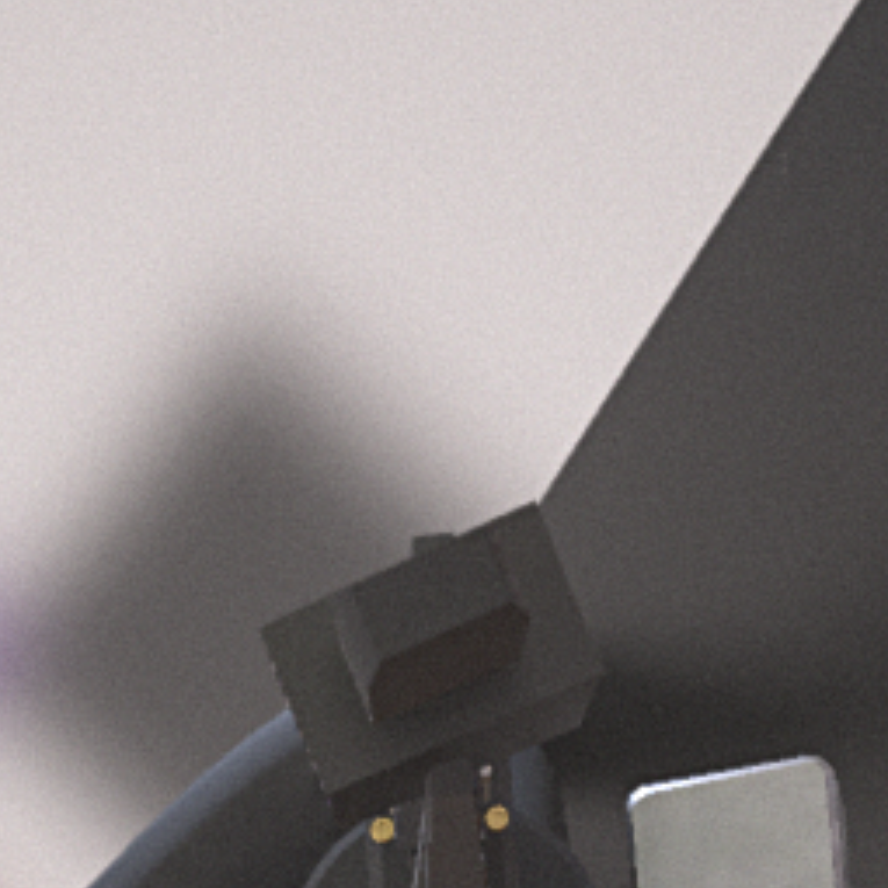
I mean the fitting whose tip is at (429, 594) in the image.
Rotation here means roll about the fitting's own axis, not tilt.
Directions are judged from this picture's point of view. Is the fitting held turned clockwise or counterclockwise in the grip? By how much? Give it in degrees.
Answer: Counterclockwise, 18°
